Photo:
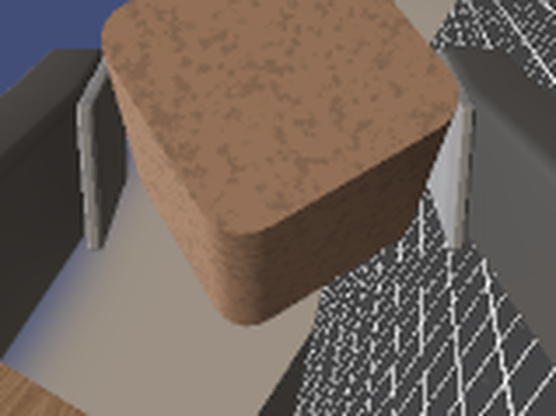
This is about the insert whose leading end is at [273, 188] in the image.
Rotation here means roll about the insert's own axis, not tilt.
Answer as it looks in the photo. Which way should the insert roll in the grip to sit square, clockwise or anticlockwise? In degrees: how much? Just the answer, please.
32° clockwise
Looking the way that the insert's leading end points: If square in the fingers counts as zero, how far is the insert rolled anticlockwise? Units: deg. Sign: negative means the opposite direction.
32
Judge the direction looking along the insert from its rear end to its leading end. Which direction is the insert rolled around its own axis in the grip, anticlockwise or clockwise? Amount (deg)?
32° anticlockwise
